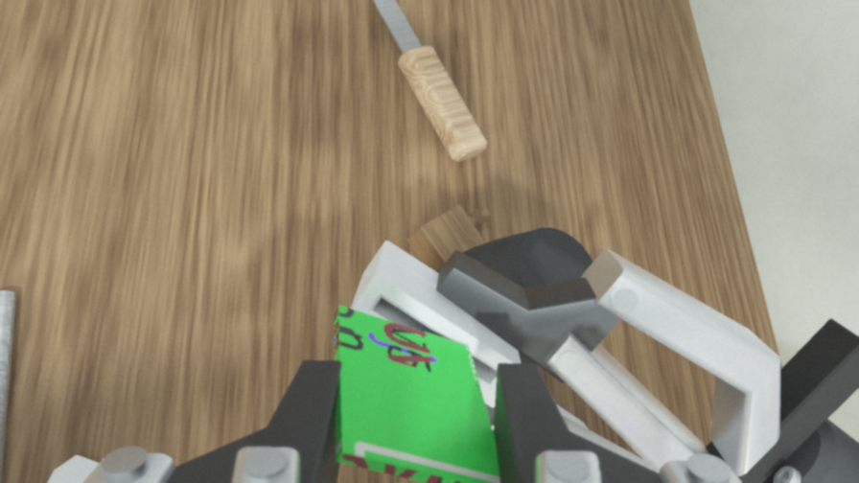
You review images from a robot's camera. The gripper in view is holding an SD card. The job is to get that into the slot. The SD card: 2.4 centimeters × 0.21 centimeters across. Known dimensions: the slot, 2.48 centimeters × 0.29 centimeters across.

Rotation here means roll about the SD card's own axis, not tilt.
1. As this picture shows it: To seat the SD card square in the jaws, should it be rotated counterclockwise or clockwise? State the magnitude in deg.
Counterclockwise, 24.5 degrees

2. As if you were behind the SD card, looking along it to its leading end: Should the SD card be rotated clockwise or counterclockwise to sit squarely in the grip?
Counterclockwise
